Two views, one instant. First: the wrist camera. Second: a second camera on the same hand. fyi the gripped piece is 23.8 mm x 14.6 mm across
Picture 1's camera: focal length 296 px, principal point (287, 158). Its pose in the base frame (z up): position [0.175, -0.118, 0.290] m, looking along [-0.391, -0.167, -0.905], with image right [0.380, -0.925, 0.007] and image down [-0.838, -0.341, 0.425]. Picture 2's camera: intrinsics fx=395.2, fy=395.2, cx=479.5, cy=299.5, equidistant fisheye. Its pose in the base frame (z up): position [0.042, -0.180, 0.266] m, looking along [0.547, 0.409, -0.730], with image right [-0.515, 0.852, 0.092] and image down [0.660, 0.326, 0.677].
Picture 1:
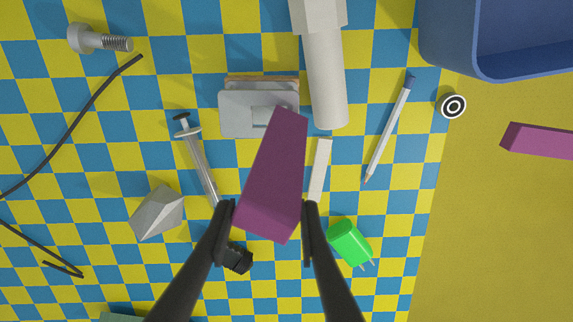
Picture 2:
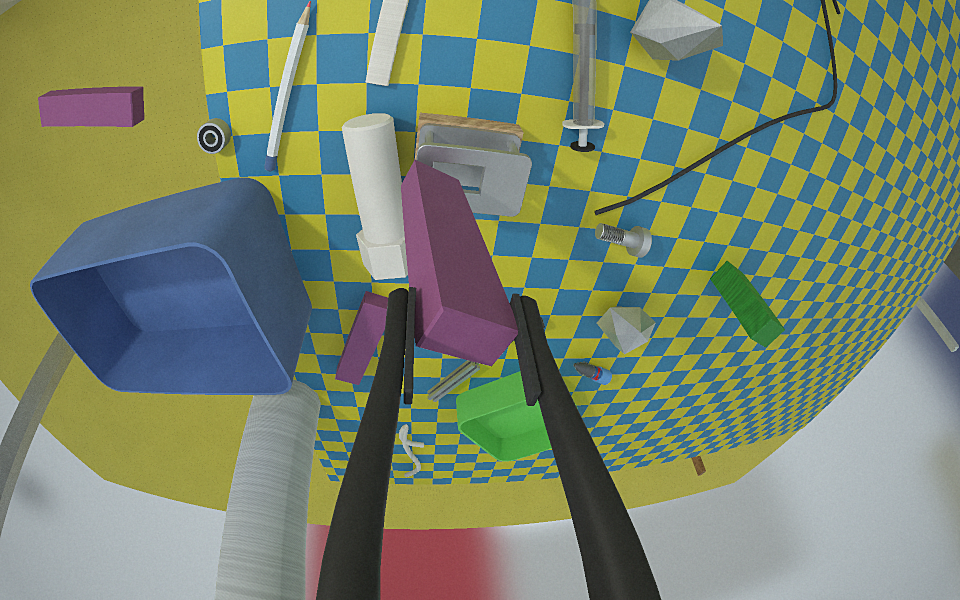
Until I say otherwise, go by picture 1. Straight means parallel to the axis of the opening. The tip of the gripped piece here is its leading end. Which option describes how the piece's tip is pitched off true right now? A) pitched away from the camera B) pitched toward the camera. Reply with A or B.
B
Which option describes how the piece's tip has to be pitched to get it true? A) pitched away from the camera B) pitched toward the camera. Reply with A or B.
A
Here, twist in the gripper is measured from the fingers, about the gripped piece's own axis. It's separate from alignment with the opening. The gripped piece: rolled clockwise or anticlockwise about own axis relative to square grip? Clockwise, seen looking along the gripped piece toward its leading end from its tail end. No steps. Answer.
clockwise
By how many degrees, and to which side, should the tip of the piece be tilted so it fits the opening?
5° to the left
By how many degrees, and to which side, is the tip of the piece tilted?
5° to the right
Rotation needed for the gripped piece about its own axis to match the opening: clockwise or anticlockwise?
anticlockwise
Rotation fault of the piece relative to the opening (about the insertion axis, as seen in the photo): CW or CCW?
CW
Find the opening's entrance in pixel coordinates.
(269, 117)
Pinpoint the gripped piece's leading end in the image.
(288, 120)
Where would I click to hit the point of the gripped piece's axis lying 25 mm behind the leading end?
(284, 134)
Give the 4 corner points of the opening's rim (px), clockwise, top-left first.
(251, 106), (286, 106), (286, 127), (252, 127)
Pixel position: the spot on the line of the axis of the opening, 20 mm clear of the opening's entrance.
(267, 126)
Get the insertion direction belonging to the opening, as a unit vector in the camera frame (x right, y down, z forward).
[-0.01, -0.43, 0.90]
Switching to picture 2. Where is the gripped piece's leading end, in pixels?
(429, 181)
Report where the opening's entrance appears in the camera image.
(457, 178)
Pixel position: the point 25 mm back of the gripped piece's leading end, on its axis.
(435, 203)
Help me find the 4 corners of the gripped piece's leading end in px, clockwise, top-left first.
(415, 161), (456, 179), (443, 201), (402, 184)
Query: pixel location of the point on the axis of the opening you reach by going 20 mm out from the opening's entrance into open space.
(459, 197)
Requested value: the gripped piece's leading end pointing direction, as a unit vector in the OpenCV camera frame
[-0.20, -0.63, 0.75]
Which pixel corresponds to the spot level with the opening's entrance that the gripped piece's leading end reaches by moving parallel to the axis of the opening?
(429, 176)
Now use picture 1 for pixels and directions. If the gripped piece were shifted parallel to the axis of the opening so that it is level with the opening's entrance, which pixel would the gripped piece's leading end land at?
(288, 117)
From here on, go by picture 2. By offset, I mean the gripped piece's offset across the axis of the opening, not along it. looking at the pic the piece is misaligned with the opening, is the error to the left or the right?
to the left
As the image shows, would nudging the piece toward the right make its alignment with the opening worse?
No
